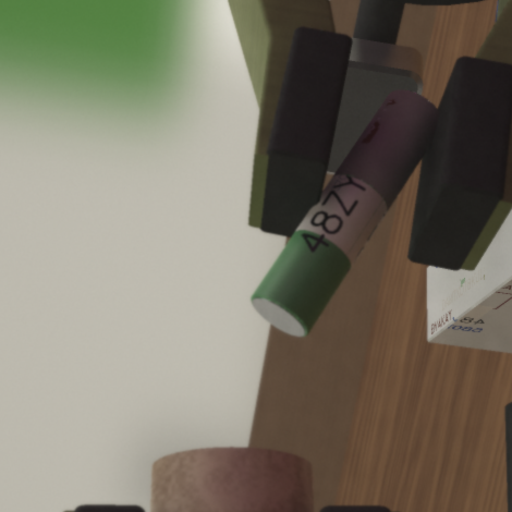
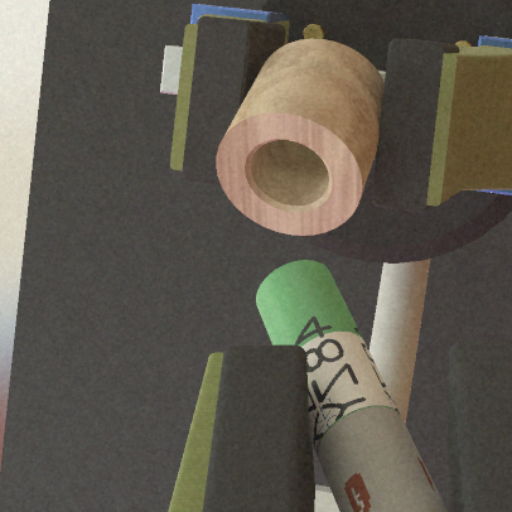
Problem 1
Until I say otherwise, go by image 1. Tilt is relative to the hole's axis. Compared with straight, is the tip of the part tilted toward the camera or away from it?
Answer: The tip is tilted 3° away from the camera.
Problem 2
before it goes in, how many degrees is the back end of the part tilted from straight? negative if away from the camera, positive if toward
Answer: +3°
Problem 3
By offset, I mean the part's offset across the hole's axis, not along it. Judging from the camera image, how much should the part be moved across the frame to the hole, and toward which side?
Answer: 7.1 mm toward the left
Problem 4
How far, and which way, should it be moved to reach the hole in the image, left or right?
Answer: 7.1 mm left
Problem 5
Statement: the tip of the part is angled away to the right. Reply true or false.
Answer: false
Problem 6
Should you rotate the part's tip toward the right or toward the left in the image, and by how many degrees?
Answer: Toward the right, 33°
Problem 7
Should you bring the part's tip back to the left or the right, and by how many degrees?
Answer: The right, 33°
